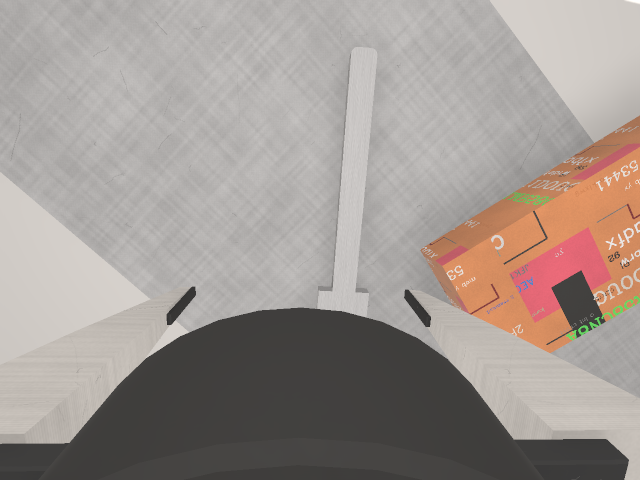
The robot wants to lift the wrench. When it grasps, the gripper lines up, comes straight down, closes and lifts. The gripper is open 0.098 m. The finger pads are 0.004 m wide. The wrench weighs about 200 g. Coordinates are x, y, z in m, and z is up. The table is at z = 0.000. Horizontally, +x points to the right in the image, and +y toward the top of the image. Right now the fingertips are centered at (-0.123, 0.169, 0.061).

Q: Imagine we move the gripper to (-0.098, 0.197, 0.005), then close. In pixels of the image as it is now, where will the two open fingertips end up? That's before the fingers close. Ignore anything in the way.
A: (262, 213) and (420, 217)

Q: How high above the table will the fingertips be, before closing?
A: 0.005 m

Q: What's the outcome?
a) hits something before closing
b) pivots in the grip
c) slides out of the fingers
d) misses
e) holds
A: e

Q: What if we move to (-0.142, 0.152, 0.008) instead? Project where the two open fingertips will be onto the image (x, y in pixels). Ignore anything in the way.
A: (191, 287) and (348, 289)

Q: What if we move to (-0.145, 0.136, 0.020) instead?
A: (183, 320) and (346, 321)

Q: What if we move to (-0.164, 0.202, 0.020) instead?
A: (137, 209) and (314, 214)

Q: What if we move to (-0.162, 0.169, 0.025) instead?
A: (145, 268) and (319, 271)

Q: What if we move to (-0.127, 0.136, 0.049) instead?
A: (199, 343) and (387, 344)

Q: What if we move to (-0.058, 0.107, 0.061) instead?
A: (333, 404) and (519, 404)

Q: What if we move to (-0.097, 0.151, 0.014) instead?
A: (263, 291) and (421, 293)
